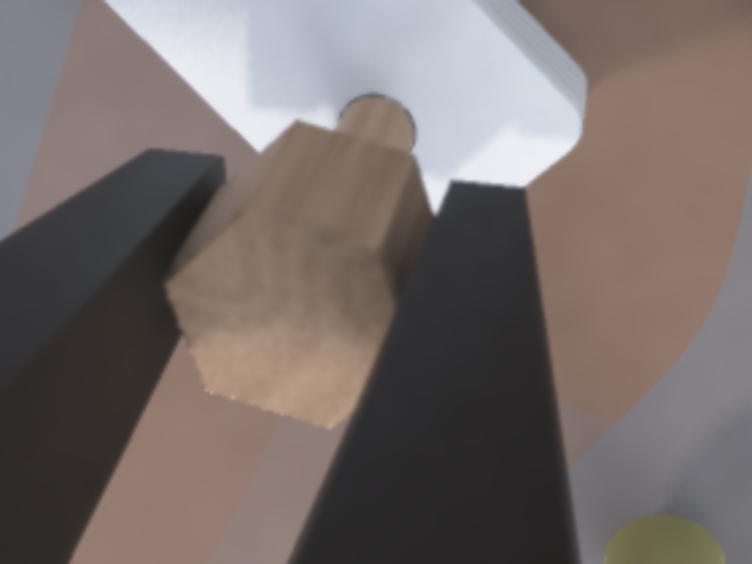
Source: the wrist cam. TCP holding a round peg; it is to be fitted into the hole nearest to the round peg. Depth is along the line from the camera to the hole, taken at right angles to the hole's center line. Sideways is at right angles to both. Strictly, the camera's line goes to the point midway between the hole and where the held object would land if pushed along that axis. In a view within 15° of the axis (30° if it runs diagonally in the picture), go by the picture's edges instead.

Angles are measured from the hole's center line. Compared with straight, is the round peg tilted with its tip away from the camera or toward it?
It's tilted with its tip toward the camera.
